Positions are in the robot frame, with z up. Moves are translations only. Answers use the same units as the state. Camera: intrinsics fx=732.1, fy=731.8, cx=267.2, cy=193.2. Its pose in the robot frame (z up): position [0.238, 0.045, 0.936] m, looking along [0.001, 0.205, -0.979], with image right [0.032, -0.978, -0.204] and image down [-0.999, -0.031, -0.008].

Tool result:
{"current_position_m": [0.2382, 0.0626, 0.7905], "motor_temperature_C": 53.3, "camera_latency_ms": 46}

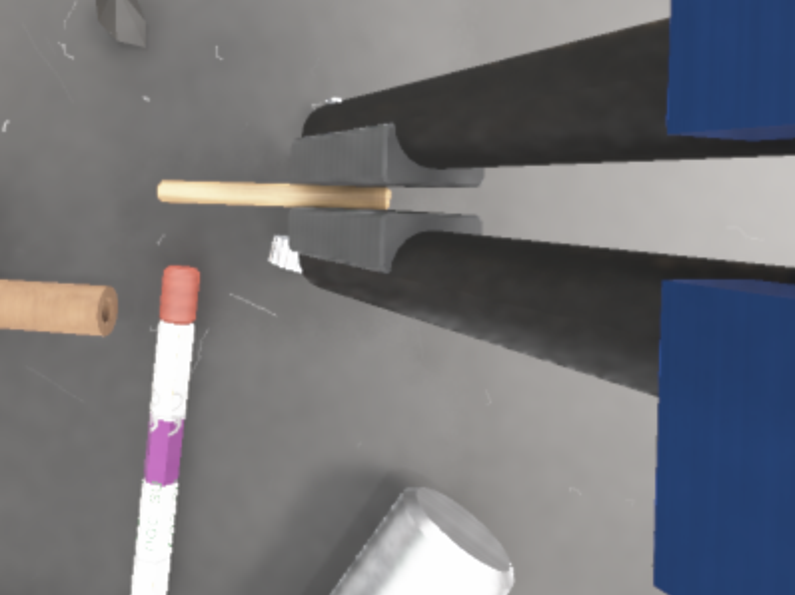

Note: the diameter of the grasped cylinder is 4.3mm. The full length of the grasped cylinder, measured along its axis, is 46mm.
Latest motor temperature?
53.3 C

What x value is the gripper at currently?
0.2382 m
